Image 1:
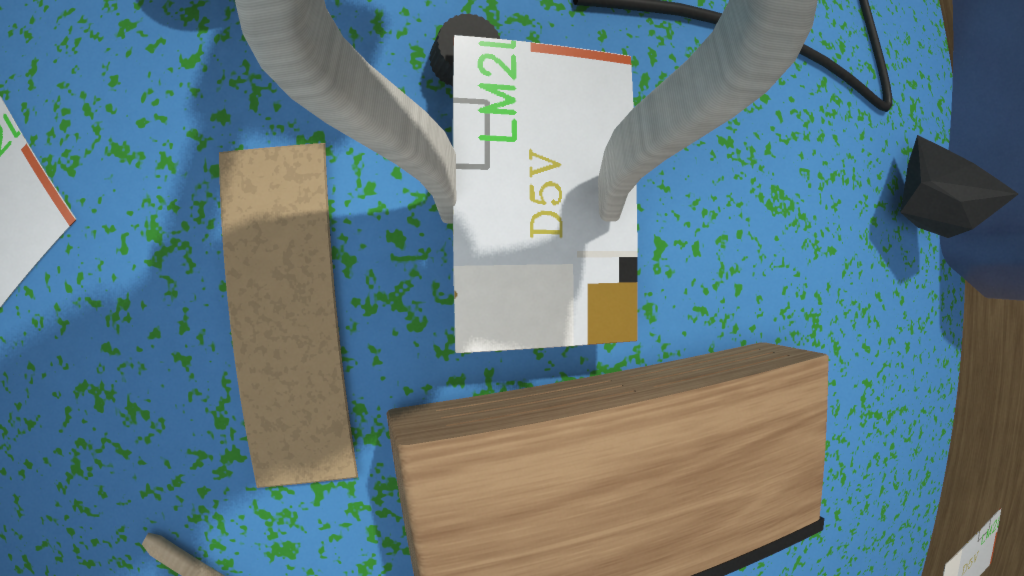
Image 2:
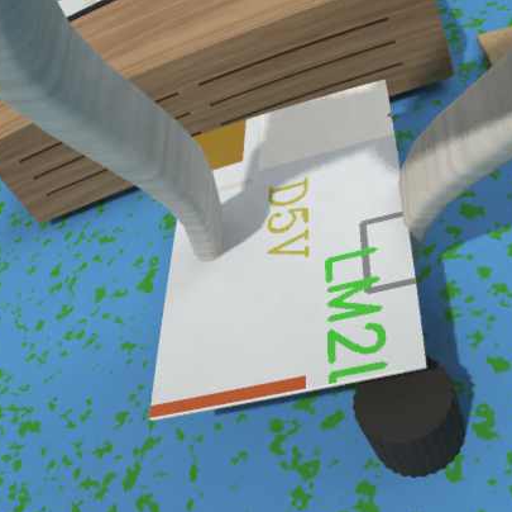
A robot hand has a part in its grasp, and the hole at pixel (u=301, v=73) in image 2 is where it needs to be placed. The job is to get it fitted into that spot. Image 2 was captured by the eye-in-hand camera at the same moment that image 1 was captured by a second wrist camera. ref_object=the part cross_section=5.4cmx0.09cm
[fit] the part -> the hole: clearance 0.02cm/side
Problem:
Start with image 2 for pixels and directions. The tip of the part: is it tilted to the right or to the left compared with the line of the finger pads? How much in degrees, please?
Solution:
0.0 degrees

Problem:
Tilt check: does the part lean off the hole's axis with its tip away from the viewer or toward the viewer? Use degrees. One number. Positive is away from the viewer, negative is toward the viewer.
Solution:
-1.1

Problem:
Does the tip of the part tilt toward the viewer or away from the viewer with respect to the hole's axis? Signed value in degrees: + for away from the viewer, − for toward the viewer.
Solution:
-1.1

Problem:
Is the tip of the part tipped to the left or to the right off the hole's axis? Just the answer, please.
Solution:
Right

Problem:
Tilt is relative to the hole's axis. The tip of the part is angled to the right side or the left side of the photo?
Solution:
It is angled to the right side.

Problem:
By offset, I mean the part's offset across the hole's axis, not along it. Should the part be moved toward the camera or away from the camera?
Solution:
toward the camera

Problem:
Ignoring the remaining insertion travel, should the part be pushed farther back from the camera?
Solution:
No.

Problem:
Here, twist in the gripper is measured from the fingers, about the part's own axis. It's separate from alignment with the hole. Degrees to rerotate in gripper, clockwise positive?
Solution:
+19.2°

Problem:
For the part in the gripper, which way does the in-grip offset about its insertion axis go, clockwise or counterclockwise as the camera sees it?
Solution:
counterclockwise
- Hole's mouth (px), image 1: [536, 401]
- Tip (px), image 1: [551, 347]
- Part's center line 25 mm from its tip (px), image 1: [550, 256]
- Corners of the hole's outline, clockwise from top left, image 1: [444, 416], [618, 385], [620, 386], [445, 417]
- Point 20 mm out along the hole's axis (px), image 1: [530, 331]
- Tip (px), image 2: [285, 108]
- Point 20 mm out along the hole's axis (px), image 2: [307, 113]
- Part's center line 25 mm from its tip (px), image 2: [283, 171]
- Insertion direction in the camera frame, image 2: [-0.07, -0.79, 0.60]
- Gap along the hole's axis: 0.0148 m
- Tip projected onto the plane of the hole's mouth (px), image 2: [281, 78]
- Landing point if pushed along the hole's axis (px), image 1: [555, 398]
